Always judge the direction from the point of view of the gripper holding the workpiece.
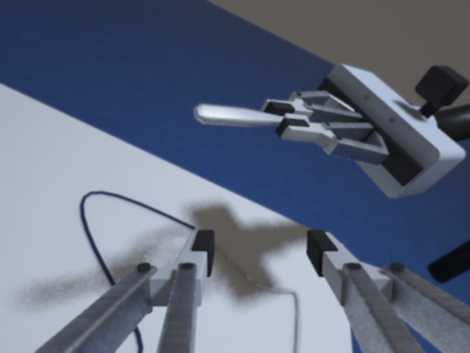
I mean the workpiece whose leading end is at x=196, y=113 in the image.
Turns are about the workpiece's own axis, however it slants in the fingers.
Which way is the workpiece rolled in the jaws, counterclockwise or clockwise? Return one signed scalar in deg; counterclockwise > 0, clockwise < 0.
19

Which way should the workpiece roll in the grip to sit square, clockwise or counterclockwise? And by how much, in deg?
Clockwise, 19 degrees
